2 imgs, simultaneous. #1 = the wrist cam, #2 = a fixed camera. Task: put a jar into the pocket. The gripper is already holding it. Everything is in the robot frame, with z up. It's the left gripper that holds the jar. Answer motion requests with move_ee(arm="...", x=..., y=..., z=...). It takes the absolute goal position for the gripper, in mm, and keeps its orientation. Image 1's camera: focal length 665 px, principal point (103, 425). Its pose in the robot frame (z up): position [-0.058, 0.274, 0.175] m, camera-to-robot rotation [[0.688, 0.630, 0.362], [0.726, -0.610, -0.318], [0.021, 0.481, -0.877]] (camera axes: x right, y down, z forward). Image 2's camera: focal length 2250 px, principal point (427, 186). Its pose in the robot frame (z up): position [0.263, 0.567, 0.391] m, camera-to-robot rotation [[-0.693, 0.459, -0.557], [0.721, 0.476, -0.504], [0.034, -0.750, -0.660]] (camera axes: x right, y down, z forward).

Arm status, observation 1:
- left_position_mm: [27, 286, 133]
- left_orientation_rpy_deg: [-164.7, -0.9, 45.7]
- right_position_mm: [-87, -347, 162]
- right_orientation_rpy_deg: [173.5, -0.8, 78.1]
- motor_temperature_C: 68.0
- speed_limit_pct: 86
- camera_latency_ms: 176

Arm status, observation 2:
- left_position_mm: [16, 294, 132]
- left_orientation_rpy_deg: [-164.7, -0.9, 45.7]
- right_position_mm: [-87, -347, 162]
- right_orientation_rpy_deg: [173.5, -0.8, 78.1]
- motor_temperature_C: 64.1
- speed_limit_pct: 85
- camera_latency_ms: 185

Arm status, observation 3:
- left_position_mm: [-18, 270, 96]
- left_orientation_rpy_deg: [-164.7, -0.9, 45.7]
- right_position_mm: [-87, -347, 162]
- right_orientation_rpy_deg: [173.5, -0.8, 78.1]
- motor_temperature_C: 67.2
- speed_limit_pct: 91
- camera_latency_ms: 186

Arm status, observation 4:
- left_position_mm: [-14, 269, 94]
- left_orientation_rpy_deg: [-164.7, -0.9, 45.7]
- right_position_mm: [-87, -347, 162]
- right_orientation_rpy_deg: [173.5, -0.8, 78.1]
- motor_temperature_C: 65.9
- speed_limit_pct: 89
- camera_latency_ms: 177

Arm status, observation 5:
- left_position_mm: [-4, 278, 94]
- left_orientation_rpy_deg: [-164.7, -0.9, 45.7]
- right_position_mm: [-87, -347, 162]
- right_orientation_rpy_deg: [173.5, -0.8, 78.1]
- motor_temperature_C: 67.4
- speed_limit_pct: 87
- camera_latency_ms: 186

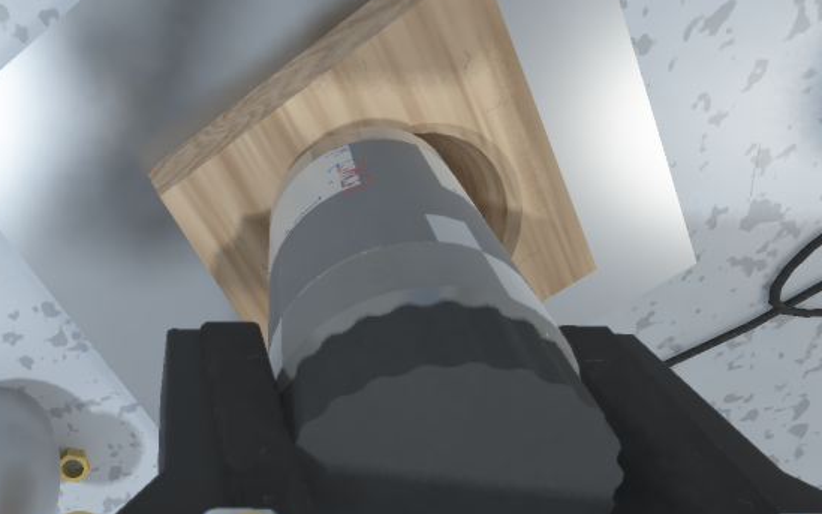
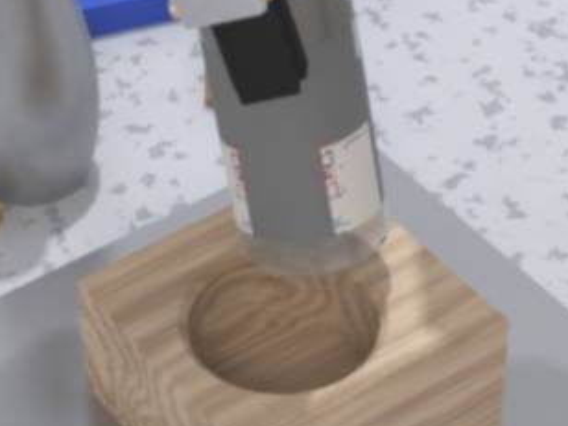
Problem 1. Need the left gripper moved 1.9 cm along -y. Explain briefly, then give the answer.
Now at [-4, 278, 94]
Move by [0, -19, 0]
x: -4 + 0 = -4
y: 278 - 19 = 259
z: 94 + 0 = 94
Final answer: move_ee(arm="left", x=-4, y=259, z=94)
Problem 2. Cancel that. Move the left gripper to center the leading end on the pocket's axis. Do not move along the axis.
move_ee(arm="left", x=12, y=284, z=94)
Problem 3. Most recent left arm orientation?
[-164.7, -0.9, 45.7]
